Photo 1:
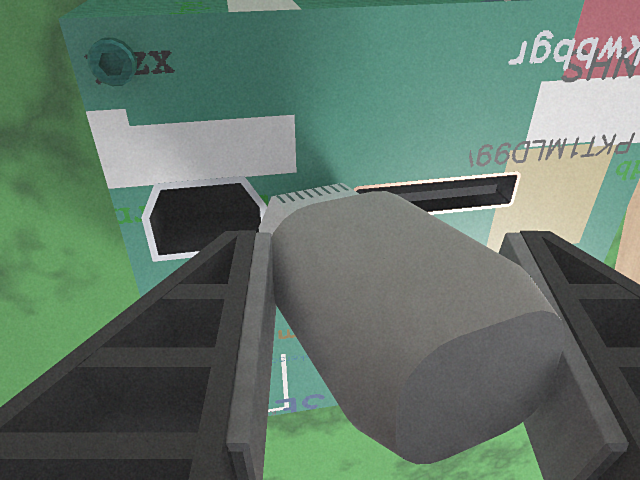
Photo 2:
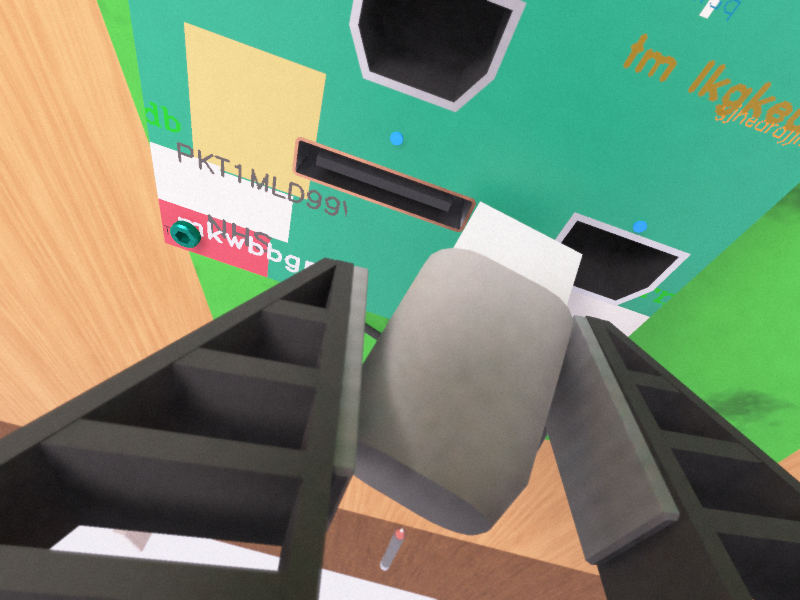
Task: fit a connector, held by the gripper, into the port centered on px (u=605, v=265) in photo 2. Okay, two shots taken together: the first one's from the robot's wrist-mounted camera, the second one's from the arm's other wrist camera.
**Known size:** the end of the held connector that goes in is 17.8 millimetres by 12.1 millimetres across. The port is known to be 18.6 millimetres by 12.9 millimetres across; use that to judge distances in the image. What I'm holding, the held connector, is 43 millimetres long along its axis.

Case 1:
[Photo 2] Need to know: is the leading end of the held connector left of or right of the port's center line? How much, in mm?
left, 14 mm

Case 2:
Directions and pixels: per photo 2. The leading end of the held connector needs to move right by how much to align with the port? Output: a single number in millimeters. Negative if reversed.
+14
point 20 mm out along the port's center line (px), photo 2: (623, 353)
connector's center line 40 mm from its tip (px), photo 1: (464, 370)
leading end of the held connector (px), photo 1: (309, 222)
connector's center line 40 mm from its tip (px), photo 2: (417, 467)
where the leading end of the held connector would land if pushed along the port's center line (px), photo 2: (514, 234)
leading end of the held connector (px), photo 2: (514, 250)

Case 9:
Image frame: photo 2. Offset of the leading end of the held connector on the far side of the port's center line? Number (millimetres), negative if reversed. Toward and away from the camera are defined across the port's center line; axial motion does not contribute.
-10

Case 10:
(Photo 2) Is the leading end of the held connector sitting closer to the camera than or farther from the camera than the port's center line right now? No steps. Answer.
closer
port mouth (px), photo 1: (206, 219)
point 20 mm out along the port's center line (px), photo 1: (204, 295)
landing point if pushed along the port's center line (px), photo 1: (305, 208)
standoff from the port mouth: 5 mm

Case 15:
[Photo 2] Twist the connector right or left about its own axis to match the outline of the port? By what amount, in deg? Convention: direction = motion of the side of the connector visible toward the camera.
0°

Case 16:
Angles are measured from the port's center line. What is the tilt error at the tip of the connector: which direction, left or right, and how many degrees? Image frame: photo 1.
Left, 13°

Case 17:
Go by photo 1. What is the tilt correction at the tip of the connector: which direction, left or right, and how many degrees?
Right, 13°
